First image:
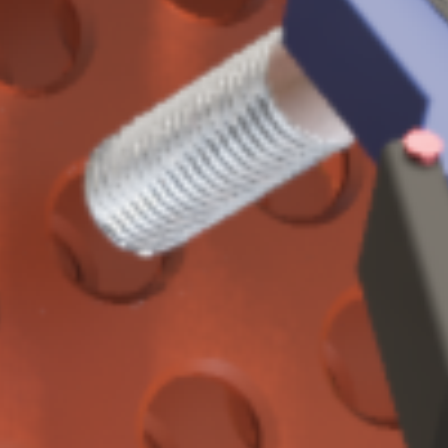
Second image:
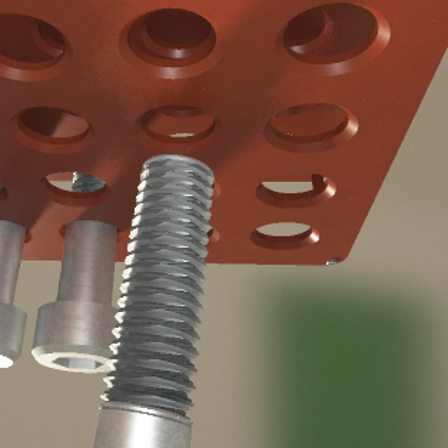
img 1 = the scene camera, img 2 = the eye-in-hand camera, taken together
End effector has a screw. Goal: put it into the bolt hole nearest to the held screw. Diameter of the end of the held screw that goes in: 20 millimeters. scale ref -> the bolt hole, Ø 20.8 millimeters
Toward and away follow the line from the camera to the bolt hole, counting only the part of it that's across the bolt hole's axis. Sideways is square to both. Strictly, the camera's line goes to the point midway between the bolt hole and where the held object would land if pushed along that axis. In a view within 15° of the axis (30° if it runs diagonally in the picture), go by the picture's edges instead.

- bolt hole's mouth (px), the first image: (116, 227)
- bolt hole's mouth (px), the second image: (177, 130)

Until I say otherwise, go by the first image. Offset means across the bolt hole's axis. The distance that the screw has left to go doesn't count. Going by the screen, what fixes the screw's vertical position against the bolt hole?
Bring it lower

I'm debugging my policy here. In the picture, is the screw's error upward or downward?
Upward
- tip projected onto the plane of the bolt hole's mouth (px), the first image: (109, 211)
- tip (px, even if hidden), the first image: (136, 195)
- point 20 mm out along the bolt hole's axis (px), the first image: (167, 197)
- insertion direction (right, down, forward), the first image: [-0.42, 0.27, 0.86]
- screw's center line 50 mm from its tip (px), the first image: (301, 94)
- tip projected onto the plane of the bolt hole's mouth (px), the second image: (178, 136)

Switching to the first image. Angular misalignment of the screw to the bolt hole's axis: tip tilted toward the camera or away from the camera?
toward

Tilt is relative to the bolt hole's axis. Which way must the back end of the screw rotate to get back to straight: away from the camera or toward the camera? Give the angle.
Toward the camera, 7°
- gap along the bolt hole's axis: 10.8 mm
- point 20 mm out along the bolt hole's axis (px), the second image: (177, 197)
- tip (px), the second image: (177, 170)
